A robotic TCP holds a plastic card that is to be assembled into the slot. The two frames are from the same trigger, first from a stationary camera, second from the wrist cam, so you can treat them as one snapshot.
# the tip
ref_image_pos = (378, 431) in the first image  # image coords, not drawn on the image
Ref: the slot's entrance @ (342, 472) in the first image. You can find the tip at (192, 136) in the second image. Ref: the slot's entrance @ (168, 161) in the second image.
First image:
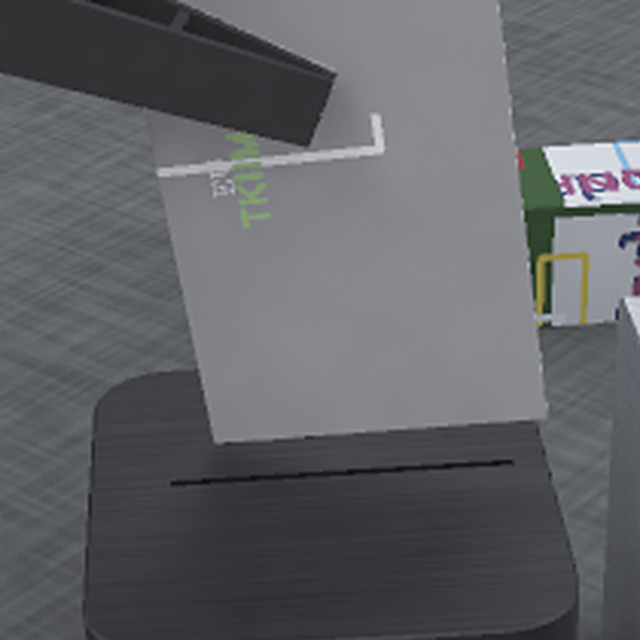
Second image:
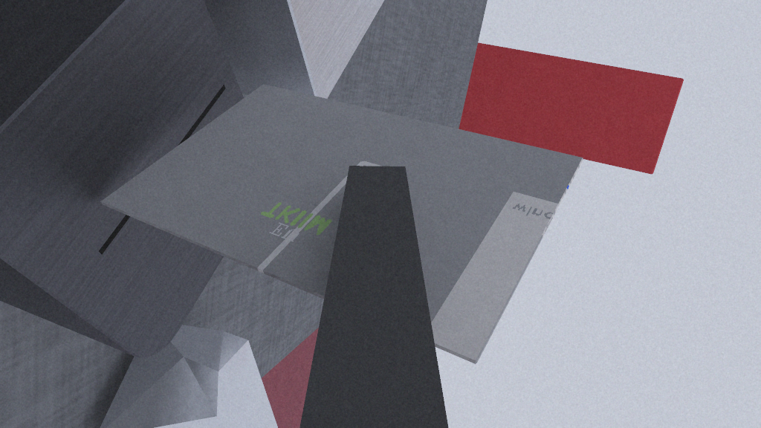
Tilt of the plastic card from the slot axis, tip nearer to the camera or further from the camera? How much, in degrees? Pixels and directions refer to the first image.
Nearer, 7°
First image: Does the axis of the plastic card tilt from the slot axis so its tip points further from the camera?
No
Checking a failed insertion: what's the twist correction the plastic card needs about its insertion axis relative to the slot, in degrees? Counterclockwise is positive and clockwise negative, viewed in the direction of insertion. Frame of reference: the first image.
13°
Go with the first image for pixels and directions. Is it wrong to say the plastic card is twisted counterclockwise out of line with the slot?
Yes
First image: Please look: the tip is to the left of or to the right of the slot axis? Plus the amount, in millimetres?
Right, 6 mm
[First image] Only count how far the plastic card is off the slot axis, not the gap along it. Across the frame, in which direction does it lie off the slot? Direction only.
right
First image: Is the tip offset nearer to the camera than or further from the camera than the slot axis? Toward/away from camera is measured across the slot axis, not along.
Further
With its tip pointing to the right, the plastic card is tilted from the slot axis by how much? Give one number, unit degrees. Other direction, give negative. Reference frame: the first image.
7
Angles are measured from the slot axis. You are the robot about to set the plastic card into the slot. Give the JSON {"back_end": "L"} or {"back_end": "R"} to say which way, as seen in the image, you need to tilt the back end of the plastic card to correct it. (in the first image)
{"back_end": "R"}
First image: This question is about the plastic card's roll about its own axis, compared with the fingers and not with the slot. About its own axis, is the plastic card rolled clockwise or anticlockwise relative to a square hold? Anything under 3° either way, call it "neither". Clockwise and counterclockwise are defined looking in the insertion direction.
neither
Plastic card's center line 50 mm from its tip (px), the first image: (326, 118)
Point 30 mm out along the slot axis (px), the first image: (335, 301)
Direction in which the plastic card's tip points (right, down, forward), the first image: [0.15, 0.84, 0.53]
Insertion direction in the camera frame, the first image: [0.03, 0.78, 0.63]
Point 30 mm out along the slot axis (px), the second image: (274, 191)
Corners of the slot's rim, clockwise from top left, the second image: (222, 86), (224, 90), (104, 251), (100, 248)
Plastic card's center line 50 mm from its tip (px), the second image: (365, 190)
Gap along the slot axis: 5 mm
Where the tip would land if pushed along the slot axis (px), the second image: (175, 132)
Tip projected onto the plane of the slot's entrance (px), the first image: (379, 457)
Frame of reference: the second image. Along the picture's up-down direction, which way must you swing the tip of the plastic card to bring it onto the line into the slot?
Downward
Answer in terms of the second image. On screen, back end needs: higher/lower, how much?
Higher, 2°
